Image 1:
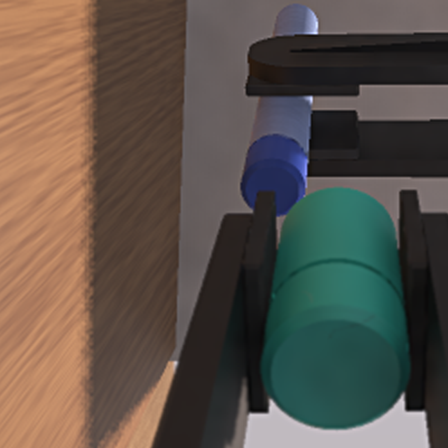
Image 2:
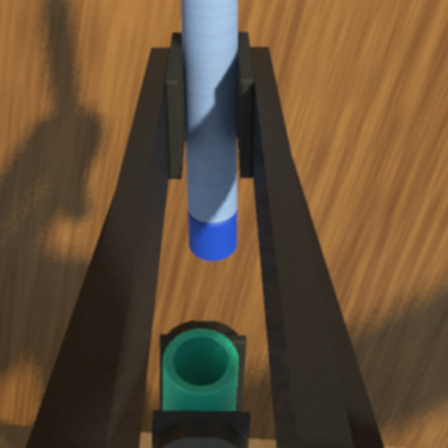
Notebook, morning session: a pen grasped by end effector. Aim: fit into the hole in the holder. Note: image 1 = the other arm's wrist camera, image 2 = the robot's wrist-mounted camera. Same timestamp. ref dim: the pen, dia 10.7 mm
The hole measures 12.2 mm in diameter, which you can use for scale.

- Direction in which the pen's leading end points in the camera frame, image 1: [0.04, 0.42, -0.91]
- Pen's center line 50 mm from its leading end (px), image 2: [210, 42]
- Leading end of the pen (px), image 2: [212, 246]
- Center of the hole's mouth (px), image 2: [201, 358]
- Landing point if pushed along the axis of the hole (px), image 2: [209, 317]
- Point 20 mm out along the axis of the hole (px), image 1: [339, 183]
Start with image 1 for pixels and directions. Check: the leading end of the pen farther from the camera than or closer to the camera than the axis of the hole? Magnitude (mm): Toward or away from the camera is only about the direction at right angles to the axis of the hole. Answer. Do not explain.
Farther, 3.1 mm
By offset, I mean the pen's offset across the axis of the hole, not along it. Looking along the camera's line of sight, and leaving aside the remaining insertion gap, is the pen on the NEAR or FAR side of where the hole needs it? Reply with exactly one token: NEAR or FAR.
FAR
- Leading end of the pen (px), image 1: [272, 190]
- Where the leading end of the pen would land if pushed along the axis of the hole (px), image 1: [261, 251]
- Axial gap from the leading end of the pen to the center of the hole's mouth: 21.5 mm
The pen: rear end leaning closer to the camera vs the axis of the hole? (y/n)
Yes
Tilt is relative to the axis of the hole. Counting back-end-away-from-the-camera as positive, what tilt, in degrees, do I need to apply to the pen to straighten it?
2 degrees
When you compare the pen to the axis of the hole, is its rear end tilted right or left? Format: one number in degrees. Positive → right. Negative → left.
-1
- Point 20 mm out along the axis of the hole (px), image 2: [203, 290]
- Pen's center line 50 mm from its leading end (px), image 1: [287, 85]
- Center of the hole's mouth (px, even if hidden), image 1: [338, 239]
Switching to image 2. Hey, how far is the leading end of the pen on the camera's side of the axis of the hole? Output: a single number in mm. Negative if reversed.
-11.0
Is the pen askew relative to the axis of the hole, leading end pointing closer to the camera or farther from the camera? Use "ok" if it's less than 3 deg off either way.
ok
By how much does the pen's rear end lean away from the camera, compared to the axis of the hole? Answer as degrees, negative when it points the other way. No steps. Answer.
0
